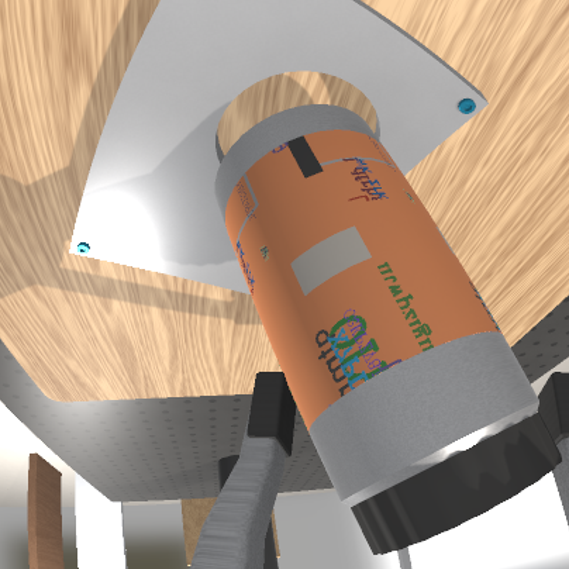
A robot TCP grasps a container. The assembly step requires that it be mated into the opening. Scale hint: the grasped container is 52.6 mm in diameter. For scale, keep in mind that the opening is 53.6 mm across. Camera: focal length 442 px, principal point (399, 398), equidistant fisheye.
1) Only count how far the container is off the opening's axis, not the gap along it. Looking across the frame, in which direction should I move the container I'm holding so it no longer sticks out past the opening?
To the right.
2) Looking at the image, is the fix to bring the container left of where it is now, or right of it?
The fix is to bring it right.
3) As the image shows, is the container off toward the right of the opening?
No
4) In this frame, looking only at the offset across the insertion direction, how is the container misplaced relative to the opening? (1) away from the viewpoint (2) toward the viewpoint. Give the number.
1
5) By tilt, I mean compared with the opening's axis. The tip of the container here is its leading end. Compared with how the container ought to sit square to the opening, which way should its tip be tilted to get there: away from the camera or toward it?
Away from the camera
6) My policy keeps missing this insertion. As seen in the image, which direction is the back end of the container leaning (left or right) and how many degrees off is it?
Right, 16 degrees
